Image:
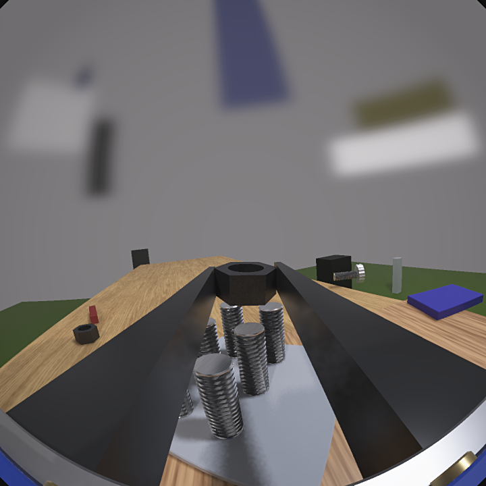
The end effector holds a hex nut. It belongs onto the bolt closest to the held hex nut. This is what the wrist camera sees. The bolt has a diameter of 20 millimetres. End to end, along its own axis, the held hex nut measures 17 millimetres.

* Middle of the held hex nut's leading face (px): [245, 295]
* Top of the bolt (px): [249, 328]
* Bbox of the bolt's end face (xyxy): [234, 322, 263, 334]
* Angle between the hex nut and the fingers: 89.2°
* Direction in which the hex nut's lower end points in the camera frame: [0.00, 0.99, 0.12]
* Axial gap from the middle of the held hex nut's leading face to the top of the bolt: 21.9 mm
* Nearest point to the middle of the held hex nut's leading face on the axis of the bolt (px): [245, 295]
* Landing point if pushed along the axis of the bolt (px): [249, 328]

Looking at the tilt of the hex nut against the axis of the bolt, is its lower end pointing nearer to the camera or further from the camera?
Further

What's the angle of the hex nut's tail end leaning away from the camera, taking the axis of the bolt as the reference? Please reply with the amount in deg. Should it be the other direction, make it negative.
-5.0

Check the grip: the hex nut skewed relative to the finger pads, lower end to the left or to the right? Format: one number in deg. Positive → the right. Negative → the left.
-4.2

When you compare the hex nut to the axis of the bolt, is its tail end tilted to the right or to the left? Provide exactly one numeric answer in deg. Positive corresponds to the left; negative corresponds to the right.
-5.8

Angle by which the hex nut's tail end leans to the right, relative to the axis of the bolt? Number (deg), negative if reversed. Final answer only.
5.8
